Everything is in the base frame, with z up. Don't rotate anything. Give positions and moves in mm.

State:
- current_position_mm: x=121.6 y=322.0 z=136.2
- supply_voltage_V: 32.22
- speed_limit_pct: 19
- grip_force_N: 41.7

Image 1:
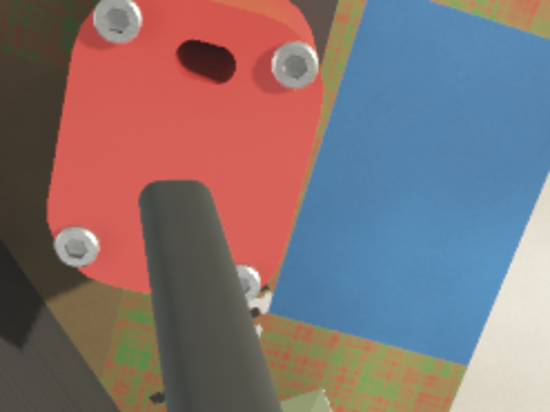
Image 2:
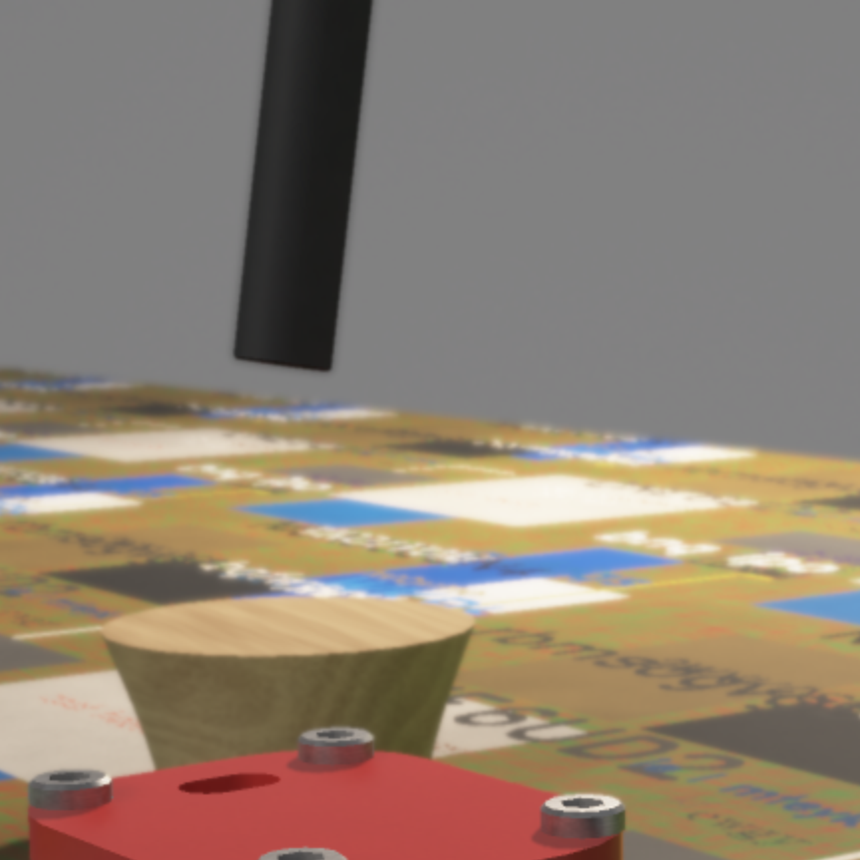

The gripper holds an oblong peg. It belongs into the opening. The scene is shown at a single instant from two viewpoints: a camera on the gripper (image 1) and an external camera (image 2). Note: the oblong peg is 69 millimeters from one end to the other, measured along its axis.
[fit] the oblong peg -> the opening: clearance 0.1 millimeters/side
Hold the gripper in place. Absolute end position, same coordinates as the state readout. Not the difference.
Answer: x=121.6 y=322.0 z=136.2
